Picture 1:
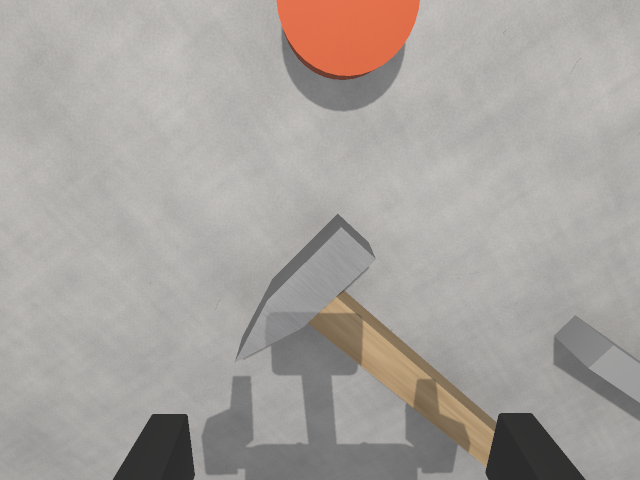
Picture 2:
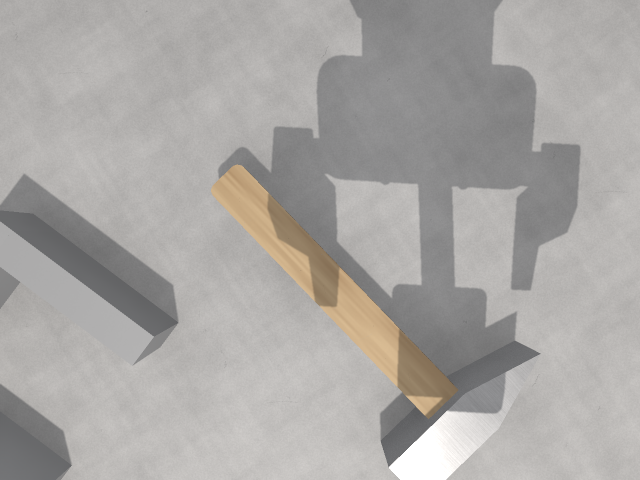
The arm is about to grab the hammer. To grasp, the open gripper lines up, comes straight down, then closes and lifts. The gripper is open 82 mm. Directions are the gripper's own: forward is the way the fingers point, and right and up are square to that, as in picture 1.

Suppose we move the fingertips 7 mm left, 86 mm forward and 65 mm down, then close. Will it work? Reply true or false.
false
